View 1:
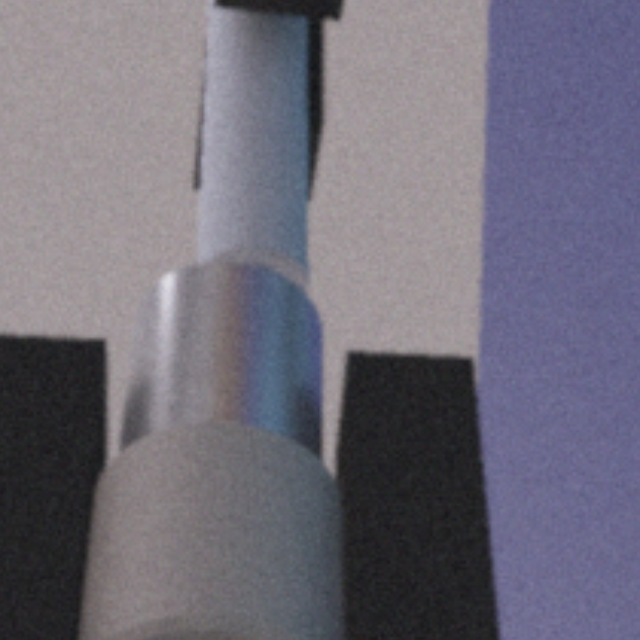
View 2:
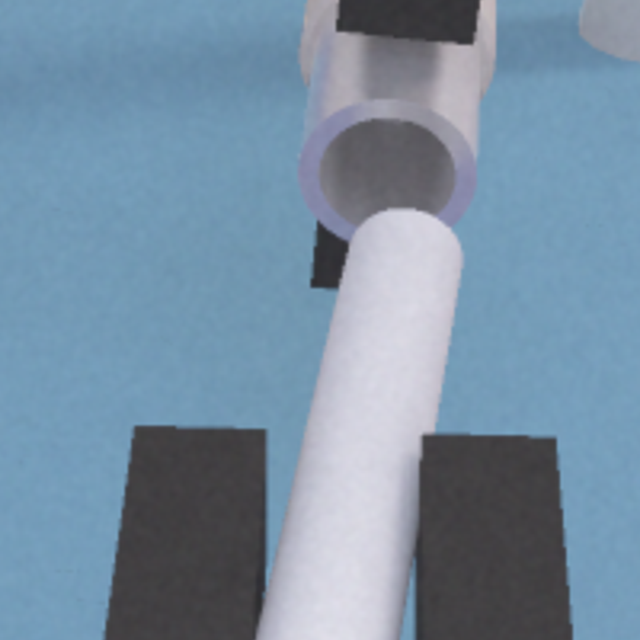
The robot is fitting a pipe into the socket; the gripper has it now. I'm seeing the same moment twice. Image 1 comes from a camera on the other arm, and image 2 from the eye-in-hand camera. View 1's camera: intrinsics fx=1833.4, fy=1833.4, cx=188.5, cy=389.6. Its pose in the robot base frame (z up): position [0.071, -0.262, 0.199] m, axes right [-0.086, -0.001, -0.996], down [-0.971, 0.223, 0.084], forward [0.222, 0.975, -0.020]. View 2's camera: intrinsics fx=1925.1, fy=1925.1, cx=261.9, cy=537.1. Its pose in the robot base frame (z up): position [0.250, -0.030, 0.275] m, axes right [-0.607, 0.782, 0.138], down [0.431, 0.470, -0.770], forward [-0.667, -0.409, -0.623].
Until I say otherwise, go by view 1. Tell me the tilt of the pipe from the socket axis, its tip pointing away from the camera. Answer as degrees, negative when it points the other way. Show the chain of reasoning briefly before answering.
Tip at (252, 286)
30 mm back along its center line: (256, 75)
If it were straight, that would be at (258, 94)
The difference has a component of 19.6 px towards the camera
At about 8.23 px/mm, that's 19.6 / 8.23 = 2.4 mm
Its rear end leans asin(2.4 / 30) = 5° that way, so its tip points away from the camera
=> 5

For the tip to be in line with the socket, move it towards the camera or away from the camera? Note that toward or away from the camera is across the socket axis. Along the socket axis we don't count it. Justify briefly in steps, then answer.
View 1: tip at (252, 286), socket at (227, 334)
View 2: tip at (405, 257), socket at (387, 176)
Let g be the gap along the axis, d the offset away from view 1's camera, and s the offset to the right in view 1
s ≈ 2.0 mm
In view 1 it looks 4.4 mm out along the axis: 0.67 g - 0.74 d + 0.01 s = 4.4
In view 2 it looks 2.2 mm across the axis (right is positive): 1.0 d - 0.05 s = 2.2
Solving: g = 9.1 mm, d = 2.3 mm
=> Towards

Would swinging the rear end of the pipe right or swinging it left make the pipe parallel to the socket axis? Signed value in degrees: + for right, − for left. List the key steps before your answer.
Tip at (252, 286)
30 mm back along its center line: (256, 75)
If it were straight, that would be at (258, 94)
The difference has a component of 3.7 px left
At about 9.85 px/mm, that's 3.7 / 9.85 = 0.4 mm
Its rear end leans asin(0.4 / 30) = 1° that way, so its tip points right
=> 1

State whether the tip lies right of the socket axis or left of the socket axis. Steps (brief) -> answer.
Tip at (252, 286), socket at (227, 334)
Gap along the axis ≈ 9.1 mm
Pushed straight in, it lands at (249, 355)
Its miss has a component of 23.5 px right
Scale that way ≈ 11.59 px/mm
Offset = 23.5 / 11.59 = 2.0 mm
=> Right
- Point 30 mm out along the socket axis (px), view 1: (237, 127)
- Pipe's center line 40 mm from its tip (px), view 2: (342, 570)
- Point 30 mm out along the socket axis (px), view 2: (369, 390)
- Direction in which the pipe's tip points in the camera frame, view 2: [0.17, -0.69, 0.71]
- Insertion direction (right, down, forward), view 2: [0.09, -0.71, 0.70]
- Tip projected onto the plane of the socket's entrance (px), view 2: (409, 197)

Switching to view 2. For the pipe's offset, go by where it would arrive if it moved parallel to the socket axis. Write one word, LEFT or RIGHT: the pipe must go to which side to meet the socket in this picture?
LEFT

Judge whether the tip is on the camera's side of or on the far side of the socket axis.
Far side

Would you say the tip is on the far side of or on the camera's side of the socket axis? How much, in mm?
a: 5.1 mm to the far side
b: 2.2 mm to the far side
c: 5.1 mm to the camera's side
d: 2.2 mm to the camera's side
b
